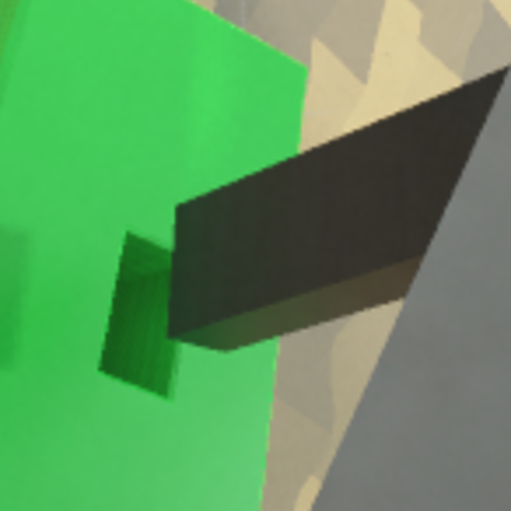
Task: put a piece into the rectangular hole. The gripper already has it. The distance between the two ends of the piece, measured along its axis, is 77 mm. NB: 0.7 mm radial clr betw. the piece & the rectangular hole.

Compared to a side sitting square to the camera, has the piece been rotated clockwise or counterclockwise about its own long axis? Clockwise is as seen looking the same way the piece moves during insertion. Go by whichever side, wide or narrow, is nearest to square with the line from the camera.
clockwise
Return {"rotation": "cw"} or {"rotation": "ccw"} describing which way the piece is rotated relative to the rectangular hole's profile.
{"rotation": "ccw"}
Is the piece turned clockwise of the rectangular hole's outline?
No.
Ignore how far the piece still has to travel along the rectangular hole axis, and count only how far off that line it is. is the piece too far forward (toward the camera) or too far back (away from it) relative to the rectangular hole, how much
too far forward, 2.0 mm
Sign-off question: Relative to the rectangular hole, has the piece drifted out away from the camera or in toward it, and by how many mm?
In toward the camera, 2.0 mm
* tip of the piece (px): (197,278)
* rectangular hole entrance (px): (149,311)
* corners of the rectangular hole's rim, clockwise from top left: (128,229), (192,258), (170,397), (101,369)
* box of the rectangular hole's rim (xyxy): [101, 229, 192, 397]
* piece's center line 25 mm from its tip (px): (413,200)
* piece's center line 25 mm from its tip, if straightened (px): (415,201)
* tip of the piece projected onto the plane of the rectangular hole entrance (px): (128,303)
